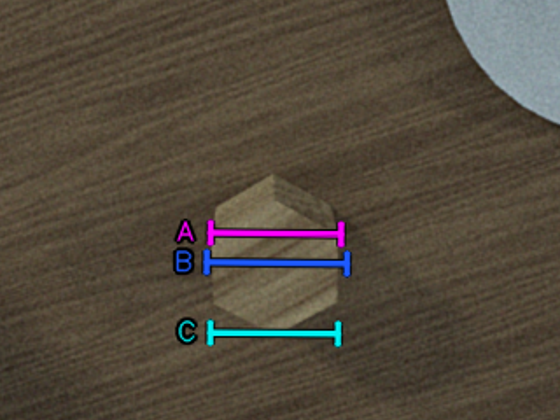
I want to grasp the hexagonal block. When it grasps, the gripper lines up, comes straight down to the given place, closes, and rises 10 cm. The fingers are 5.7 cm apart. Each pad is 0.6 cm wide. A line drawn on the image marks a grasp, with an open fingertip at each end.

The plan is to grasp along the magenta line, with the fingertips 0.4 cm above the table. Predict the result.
It's held firmly, and lifts cleanly.
